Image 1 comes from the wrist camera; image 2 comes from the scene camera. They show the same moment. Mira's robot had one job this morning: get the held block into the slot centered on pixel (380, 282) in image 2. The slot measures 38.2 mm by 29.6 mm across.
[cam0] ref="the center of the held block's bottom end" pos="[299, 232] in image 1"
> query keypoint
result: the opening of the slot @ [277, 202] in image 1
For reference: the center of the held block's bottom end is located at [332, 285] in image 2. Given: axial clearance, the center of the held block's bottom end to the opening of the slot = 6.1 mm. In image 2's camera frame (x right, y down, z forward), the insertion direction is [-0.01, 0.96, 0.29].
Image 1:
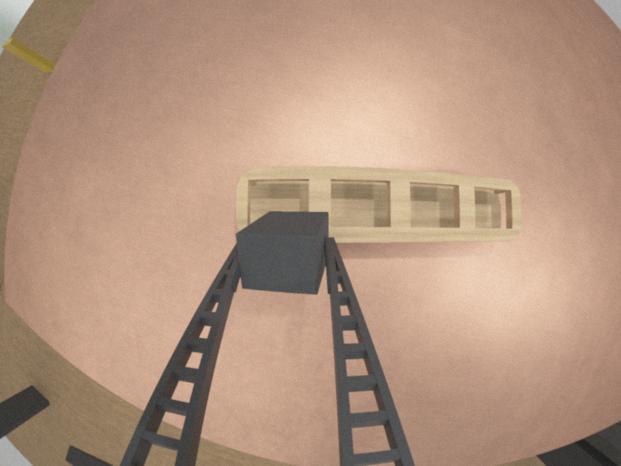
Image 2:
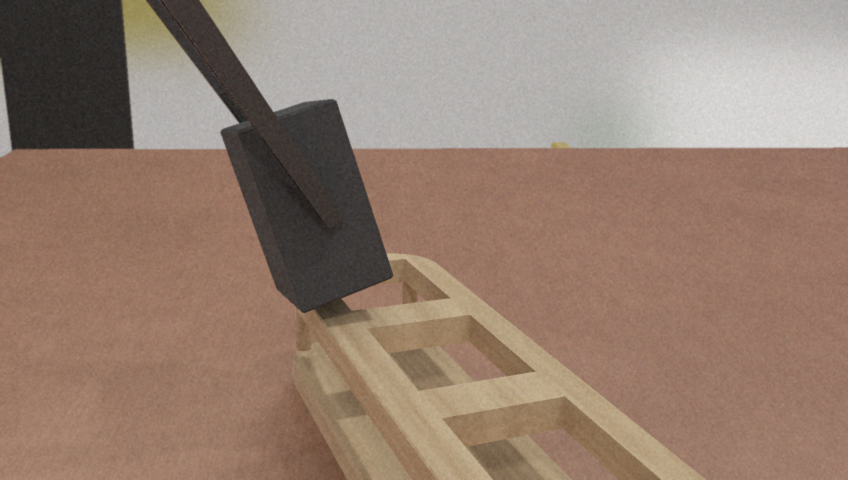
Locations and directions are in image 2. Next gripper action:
Swing the held block's rear end 17° to the right and 5° toward the viewer, pivoting on its leading end. Shift the held block 13.7 mm to the right and 18.4 mm away from the viewer. Then push it straight in.
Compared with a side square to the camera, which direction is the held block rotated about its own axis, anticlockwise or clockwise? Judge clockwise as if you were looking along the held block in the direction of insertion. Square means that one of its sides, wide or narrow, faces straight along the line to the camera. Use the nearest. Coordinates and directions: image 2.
Anticlockwise
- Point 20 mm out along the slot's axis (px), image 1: [273, 198]
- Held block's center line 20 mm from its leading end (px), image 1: [291, 243]
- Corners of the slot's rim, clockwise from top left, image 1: [248, 179], [308, 178], [308, 226], [247, 226]
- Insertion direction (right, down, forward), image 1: [0.00, -0.01, 1.00]
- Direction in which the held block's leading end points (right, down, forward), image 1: [0.16, -0.27, 0.95]
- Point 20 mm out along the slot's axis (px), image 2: [380, 218]
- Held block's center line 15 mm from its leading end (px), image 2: [315, 234]
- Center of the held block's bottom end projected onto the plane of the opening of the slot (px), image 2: [333, 305]
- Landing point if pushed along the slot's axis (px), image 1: [299, 232]
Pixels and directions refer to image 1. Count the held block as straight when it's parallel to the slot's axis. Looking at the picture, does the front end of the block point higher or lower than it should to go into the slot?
higher
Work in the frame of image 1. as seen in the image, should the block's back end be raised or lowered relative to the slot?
it should be raised.
